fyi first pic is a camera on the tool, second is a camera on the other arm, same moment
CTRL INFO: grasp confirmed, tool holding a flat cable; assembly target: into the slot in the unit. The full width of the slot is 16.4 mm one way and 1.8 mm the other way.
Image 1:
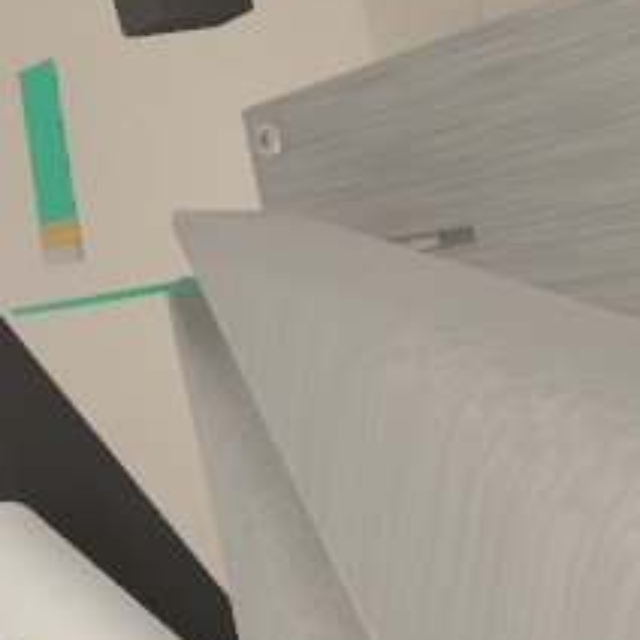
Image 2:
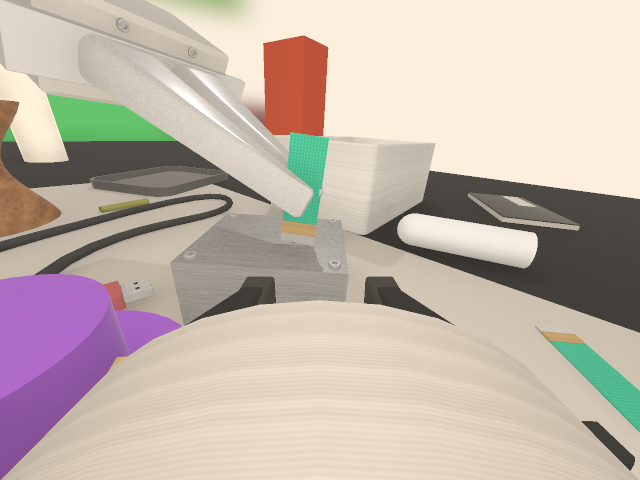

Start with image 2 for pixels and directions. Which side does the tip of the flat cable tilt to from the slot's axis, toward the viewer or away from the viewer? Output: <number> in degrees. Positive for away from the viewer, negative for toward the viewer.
-1
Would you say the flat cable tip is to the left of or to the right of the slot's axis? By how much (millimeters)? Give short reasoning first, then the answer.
Tip at [297, 242], slot at [292, 245]
Gap along the axis ≈ 1.8 mm
Pushed straight in, it lands at [297, 245]
Its miss has a component of 5.1 px to the right
Scale that way ≈ 2.09 px/mm
Offset = 5.1 / 2.09 = 2.4 mm
Answer: right, 2.4 mm
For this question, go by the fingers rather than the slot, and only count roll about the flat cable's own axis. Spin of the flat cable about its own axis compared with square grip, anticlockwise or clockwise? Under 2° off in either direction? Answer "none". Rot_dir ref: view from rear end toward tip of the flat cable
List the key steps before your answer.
Across its tip, its midline runs from [281, 239] to [313, 244]
Square in the fingers, that would run from [284, 237] to [311, 247]
So it's rolled about 27° anticlockwise
Answer: anticlockwise
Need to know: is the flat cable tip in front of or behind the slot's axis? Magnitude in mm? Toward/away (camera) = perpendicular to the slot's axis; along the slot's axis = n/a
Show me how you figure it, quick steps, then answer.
Image 2: tip at [297, 242], slot at [292, 245]
Image 1: tip at [390, 248], slot at [416, 243]
Let g be the gap along the axis, d the offset away from image 2's camera, and s the offset to the right in image 2
s ≈ 2.4 mm
In image 2 it looks 1.5 mm out along the axis: 0.9 g + 0.43 d = 1.5
In image 1 it looks 0.1 mm across the axis (down is positive): 0.99 d + 0.14 s = 0.1
Solving: g = 1.8 mm, d = -0.2 mm
Answer: in front, 0.2 mm
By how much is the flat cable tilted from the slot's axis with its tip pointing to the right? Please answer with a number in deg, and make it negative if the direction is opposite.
-5
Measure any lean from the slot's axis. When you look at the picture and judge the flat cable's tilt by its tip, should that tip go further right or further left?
The tip should go further right.
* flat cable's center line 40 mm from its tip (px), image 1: [105, 297]
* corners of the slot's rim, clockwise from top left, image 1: [364, 245], [471, 226], [475, 242], [367, 259]
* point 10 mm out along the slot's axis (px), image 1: [356, 252]
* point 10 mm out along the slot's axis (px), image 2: [292, 225]
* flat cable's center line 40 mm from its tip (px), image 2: [307, 154]
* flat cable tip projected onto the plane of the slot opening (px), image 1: [401, 246]
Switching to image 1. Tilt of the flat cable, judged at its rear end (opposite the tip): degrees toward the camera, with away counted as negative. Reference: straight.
-5°
